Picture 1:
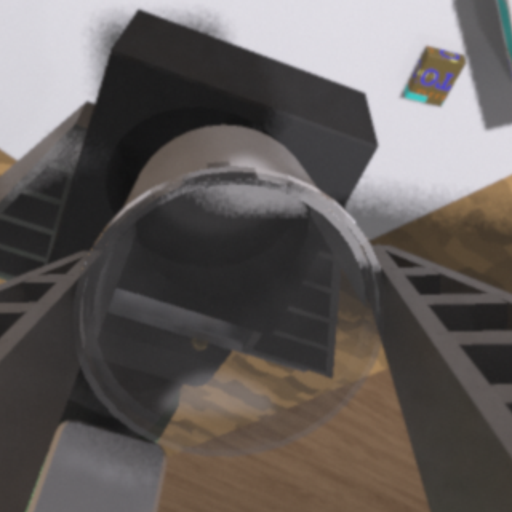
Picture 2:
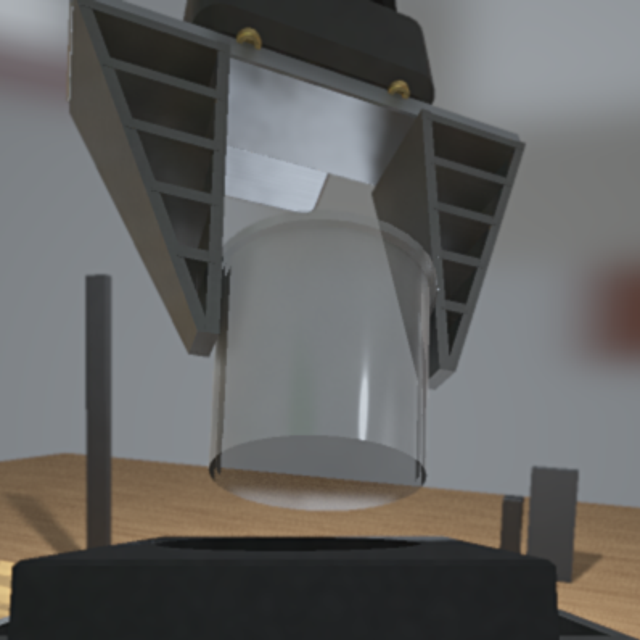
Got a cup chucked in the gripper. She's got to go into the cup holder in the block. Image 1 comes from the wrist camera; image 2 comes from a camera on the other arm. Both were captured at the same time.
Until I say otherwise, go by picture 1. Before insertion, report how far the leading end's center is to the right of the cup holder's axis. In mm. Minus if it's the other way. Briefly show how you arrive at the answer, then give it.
Leading end at [223, 214], cup holder at [201, 192]
Gap along the axis ≈ 10.3 mm
Pushed straight in, it lands at [227, 184]
Its miss has a component of 24.1 px to the right
Scale that way ≈ 4.69 px/mm
Offset = 24.1 / 4.69 = 5.1 mm
=> 5.1
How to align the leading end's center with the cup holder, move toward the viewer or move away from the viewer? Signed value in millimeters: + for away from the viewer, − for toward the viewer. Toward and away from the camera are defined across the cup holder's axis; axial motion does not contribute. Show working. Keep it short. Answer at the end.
Picture 1: leading end at [223, 214], cup holder at [201, 192]
Picture 2: leading end at [317, 478], cup holder at [289, 542]
Let g be the gap along the axis, d the offset away from picture 1's camera, and s the offset to the right in picture 1
s ≈ 5.1 mm
In picture 1 it looks 3.3 mm out along the axis: 0.59 g + 0.8 d - 0.03 s = 3.3
In picture 2 it looks 10.5 mm out along the axis: 1.0 g - 0.05 d + 0.01 s = 10.5
Solving: g = 10.3 mm, d = -3.3 mm
=> 3.3
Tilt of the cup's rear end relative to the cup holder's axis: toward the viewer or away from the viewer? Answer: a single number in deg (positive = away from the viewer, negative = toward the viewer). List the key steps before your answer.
Leading end at [223, 214]
30 mm back along its center line: [230, 291]
If it were straight, that would be at [205, 334]
The difference has a component of 40.6 px toward the viewer
At about 4.79 px/mm, that's 40.6 / 4.79 = 8.5 mm
Its rear end leans asin(8.5 / 30) = 16° that way, so its leading end points away from the viewer
=> -16
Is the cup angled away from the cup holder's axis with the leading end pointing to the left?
yes
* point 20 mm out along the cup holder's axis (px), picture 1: [188, 256]
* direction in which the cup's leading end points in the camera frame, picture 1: [-0.08, -0.20, 0.98]
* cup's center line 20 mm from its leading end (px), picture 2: [321, 374]
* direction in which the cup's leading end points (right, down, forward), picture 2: [-0.03, 0.91, -0.40]
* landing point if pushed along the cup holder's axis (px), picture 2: [317, 541]
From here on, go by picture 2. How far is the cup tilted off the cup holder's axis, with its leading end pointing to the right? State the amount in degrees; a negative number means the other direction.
-2
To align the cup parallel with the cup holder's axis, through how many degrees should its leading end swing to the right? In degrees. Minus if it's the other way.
2
